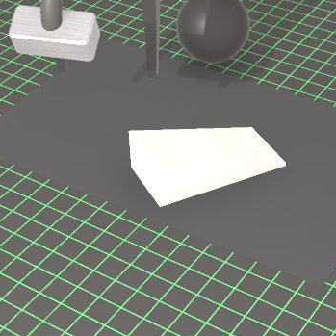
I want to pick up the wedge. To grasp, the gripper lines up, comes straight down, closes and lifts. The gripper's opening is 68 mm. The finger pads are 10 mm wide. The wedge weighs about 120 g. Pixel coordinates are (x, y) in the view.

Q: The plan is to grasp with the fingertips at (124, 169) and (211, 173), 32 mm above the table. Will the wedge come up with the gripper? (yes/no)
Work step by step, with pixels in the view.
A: Way in: clear.
The fingers overlap it by 5 mm from their tips.
They meet a corner or a slope.
That's too steep for friction to hold.
Answer: no
